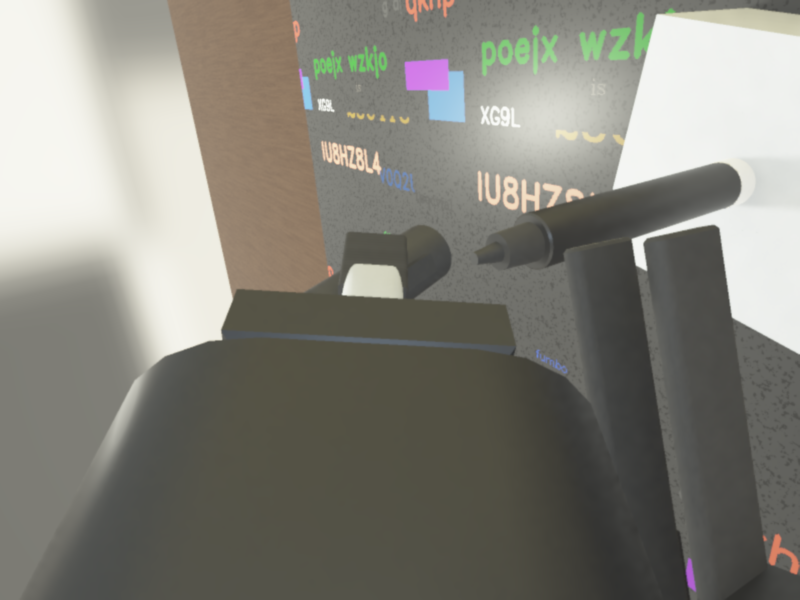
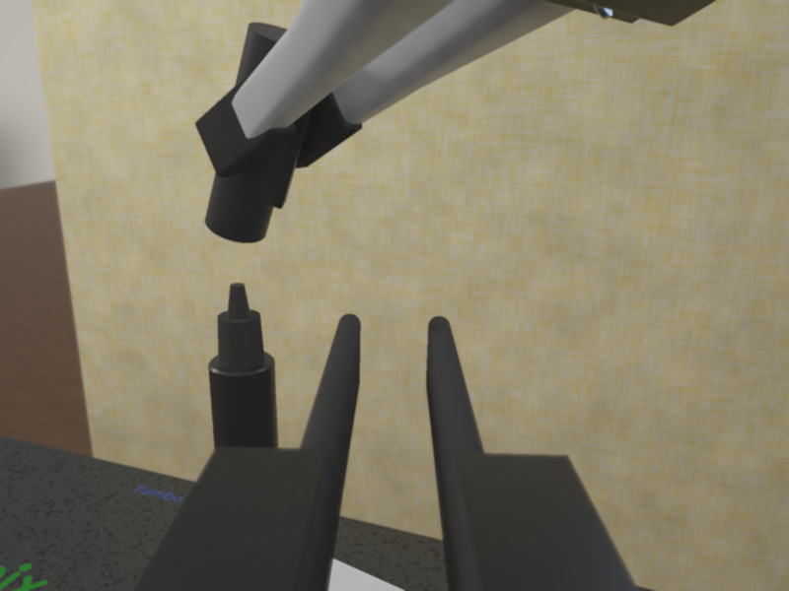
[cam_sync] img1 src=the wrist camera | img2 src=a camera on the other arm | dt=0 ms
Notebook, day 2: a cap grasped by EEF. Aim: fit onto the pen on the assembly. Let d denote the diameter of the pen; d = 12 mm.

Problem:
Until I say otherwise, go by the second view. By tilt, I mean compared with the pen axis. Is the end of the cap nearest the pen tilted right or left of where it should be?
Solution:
left
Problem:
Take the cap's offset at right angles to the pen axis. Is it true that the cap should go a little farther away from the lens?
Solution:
No
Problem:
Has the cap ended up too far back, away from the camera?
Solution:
Yes
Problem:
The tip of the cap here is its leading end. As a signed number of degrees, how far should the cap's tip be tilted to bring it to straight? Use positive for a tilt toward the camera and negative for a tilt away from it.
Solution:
+16°
